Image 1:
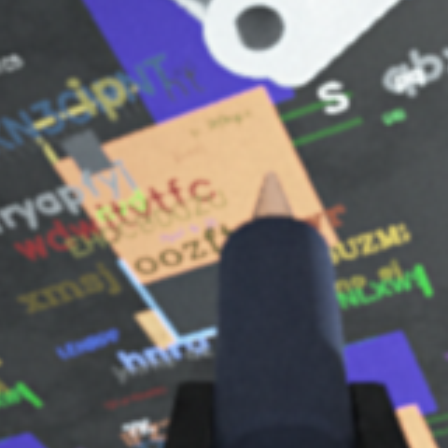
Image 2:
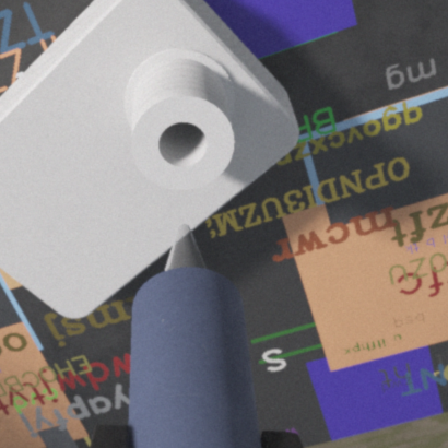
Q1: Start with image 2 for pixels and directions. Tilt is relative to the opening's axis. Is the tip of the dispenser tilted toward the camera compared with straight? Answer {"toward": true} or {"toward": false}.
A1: {"toward": true}
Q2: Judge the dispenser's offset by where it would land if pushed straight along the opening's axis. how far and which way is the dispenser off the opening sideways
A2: 1 mm left
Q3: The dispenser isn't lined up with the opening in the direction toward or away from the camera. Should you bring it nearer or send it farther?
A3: Farther
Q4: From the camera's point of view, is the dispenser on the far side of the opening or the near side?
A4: The near side
